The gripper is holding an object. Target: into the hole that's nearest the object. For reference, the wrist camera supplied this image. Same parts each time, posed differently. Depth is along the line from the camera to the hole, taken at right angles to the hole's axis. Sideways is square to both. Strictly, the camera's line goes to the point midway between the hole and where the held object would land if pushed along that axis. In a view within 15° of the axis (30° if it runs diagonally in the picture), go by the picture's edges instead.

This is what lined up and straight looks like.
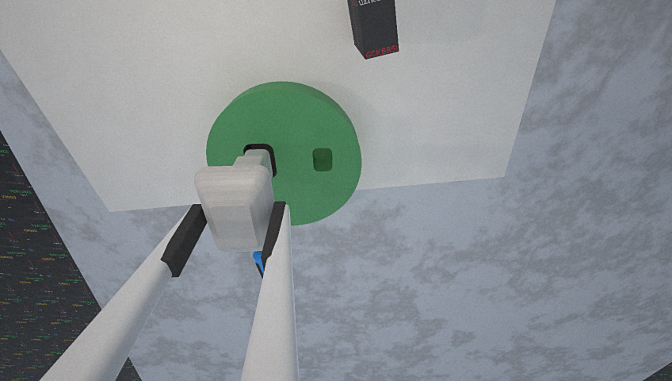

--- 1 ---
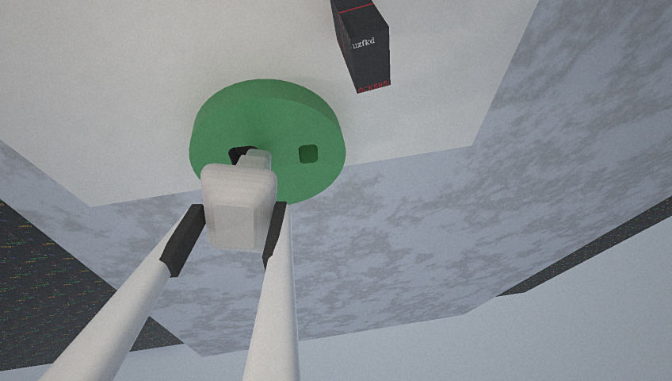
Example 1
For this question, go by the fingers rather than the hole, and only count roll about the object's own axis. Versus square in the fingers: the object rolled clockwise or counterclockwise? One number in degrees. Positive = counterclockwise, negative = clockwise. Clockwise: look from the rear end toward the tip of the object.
-10
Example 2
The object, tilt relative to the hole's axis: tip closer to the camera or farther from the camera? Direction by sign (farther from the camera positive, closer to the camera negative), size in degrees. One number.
17
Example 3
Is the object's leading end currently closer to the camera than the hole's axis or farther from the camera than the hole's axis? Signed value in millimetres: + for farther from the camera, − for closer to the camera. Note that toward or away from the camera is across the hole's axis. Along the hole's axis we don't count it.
-3.6
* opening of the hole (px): (246, 160)
